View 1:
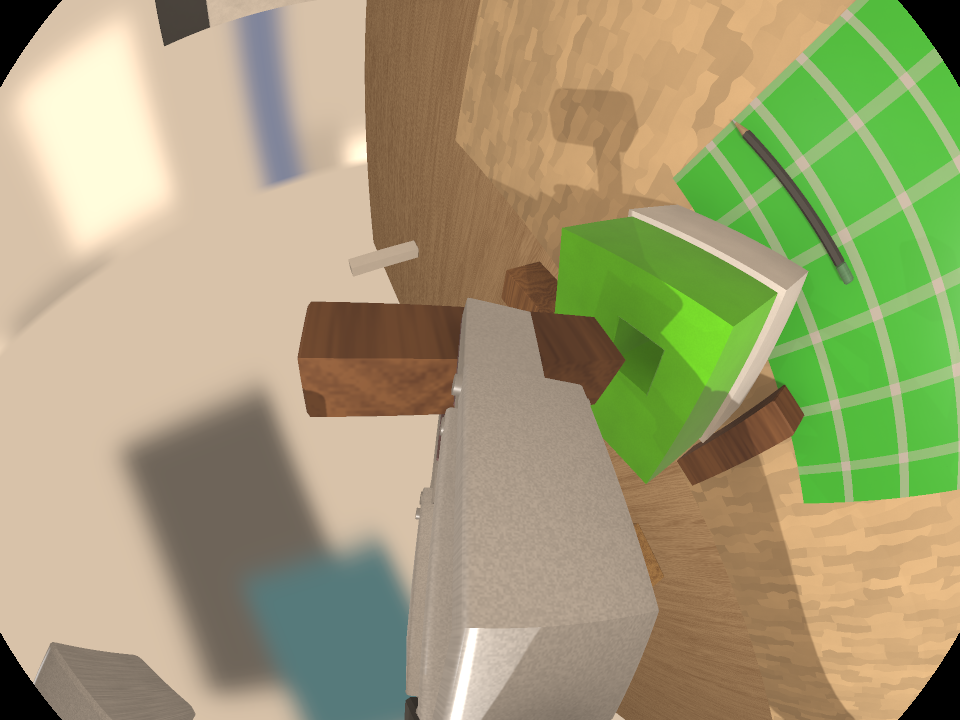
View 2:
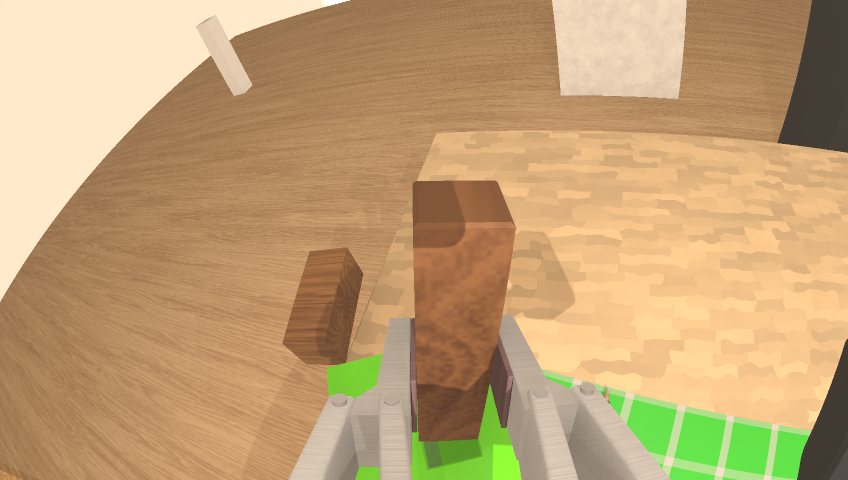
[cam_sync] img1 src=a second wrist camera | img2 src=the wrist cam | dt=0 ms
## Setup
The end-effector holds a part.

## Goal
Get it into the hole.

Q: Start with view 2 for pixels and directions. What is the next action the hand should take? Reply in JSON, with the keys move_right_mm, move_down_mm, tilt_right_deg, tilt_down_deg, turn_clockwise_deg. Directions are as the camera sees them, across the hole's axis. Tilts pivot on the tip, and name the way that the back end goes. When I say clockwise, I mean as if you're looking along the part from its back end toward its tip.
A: {"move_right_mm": -3.5, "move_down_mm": 5.3, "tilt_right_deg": -14, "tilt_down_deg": 15, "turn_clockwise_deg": -7}
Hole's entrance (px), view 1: [632, 357]
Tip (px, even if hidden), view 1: [596, 360]
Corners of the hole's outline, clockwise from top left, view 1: [618, 317], [662, 350], [645, 395], [607, 362]
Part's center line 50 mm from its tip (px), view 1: [500, 360]
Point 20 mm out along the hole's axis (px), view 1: [605, 371]
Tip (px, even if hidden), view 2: [446, 417]
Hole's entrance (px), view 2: [448, 437]
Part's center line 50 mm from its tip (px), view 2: [451, 357]
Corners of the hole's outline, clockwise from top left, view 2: [418, 419], [468, 406], [481, 455], [428, 468]
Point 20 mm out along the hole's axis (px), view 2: [441, 429]
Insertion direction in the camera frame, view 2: [0.25, 0.64, 0.73]
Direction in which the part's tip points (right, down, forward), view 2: [0.00, 0.83, 0.56]
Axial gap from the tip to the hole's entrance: 23 mm
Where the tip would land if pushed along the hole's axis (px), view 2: [454, 427]
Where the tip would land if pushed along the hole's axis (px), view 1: [628, 345]
